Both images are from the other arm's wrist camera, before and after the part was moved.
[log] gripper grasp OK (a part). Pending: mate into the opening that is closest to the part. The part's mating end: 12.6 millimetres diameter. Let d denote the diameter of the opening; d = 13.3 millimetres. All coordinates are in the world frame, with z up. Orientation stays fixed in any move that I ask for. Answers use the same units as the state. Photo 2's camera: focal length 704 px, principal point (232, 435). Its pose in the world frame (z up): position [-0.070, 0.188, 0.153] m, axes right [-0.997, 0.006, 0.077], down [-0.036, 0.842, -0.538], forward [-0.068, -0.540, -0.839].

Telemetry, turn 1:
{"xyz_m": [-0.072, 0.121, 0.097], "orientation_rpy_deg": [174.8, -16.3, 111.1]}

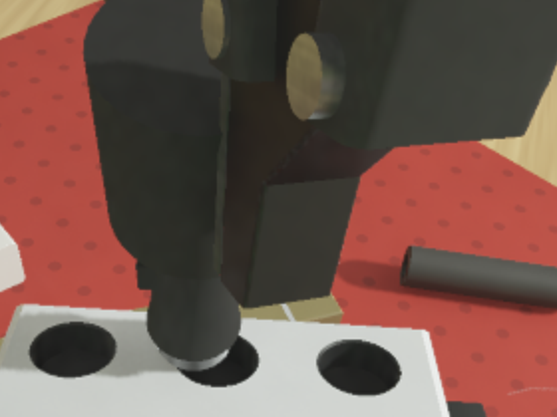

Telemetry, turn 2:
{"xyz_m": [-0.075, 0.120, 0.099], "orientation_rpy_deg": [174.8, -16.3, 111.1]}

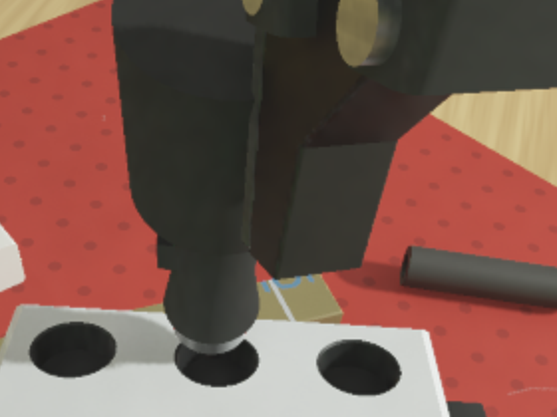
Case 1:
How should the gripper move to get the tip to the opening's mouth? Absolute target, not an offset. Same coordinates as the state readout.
[-0.076, 0.124, 0.095]
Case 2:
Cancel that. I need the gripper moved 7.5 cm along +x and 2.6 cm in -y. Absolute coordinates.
[0.000, 0.094, 0.099]
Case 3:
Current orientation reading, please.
[174.8, -16.3, 111.1]
